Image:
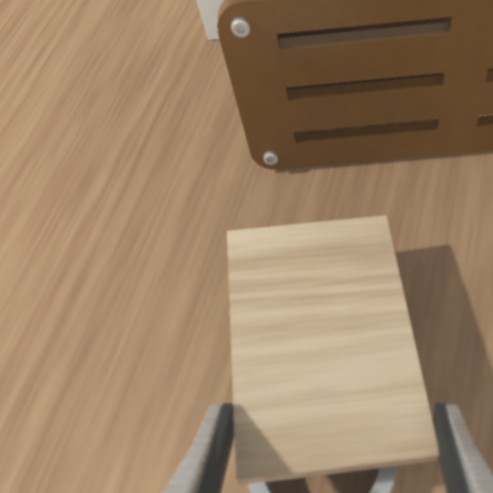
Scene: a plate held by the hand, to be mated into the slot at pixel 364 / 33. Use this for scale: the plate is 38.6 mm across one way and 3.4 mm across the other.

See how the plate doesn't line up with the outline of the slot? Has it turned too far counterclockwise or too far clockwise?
clockwise
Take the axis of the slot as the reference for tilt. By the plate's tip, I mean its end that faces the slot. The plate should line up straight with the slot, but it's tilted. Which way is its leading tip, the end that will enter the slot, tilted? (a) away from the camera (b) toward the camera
a
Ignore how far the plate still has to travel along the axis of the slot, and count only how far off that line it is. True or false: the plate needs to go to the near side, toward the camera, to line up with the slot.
True
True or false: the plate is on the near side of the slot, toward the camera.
False
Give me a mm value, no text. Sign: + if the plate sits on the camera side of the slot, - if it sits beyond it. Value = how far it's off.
-27.0
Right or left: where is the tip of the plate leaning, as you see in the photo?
left
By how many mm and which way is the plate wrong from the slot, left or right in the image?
16.6 mm left
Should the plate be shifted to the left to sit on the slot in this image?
No
